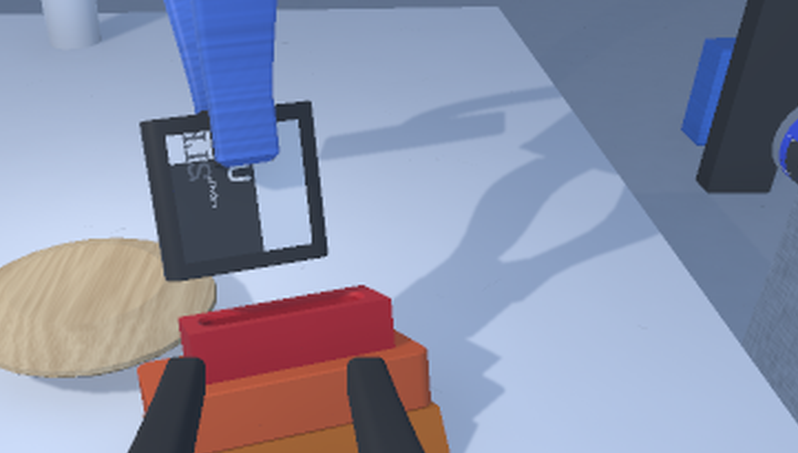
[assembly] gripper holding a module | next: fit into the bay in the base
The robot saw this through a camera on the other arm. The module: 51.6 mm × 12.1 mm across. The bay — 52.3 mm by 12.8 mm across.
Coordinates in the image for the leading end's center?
[247, 267]
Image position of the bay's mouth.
[282, 308]
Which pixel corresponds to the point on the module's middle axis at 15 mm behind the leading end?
[241, 218]
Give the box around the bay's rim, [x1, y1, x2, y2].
[201, 292, 360, 324]
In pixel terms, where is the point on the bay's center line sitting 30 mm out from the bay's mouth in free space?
[270, 214]
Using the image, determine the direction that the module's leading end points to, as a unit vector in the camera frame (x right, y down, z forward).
[0.13, 0.96, 0.25]
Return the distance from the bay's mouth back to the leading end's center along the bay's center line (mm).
15.2 mm
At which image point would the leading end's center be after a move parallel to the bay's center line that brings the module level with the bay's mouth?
[254, 314]
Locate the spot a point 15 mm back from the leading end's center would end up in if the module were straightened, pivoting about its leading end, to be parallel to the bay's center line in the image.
[241, 219]
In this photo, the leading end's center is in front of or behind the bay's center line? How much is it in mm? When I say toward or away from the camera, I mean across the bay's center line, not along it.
Unclear from this view: probably between 6.0 mm in front and 7.0 mm behind. A closer look or another angle would help.
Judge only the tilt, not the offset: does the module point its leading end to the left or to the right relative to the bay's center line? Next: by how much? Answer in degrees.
0°
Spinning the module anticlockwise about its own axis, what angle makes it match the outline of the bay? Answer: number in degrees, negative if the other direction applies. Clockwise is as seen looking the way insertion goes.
0
